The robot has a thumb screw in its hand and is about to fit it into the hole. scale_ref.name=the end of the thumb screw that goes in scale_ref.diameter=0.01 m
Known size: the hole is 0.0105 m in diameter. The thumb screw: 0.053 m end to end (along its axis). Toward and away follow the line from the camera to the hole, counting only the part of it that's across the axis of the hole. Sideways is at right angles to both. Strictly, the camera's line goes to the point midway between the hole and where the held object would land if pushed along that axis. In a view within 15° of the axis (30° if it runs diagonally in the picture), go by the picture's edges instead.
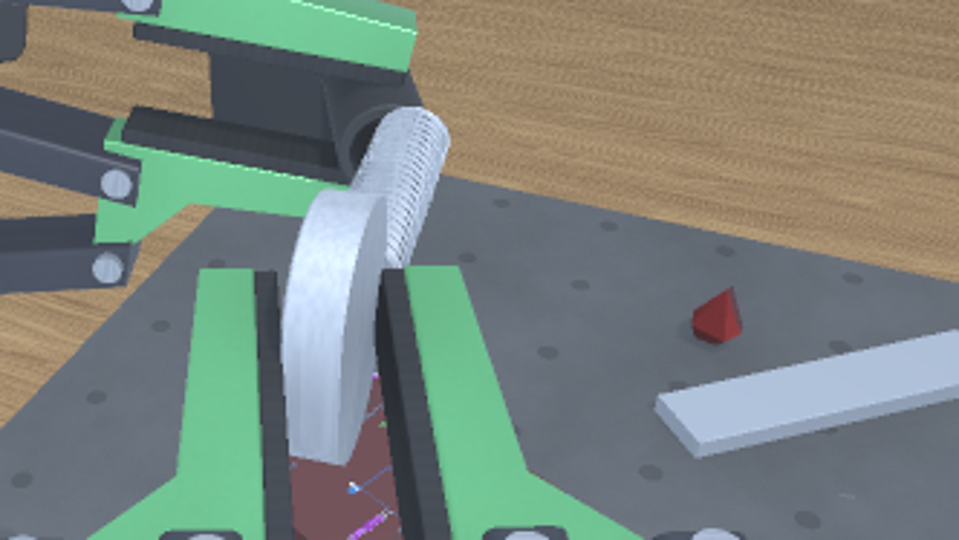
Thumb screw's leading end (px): (412, 138)
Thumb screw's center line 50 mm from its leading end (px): (318, 373)
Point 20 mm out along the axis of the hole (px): (407, 219)
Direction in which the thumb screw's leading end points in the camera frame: [0.33, -0.61, 0.72]
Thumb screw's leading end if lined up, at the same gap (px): (390, 163)
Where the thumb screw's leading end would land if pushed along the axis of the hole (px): (409, 128)

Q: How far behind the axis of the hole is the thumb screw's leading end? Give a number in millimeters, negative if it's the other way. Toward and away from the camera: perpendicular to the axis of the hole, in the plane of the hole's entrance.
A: -2.3

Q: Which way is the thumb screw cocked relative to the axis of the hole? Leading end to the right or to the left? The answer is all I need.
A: Right

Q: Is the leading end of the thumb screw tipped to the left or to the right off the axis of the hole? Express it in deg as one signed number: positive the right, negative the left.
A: 19
